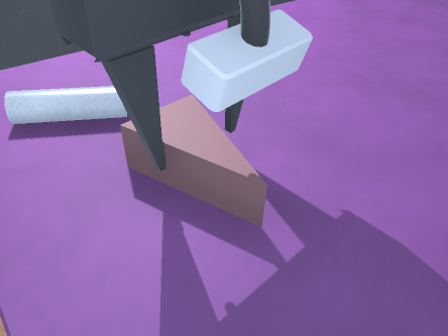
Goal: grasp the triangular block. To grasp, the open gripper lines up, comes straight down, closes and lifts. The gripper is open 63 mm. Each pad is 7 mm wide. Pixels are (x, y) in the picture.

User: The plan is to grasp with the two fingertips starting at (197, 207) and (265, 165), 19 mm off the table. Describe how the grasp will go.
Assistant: It's held firmly, and lifts cleanly.
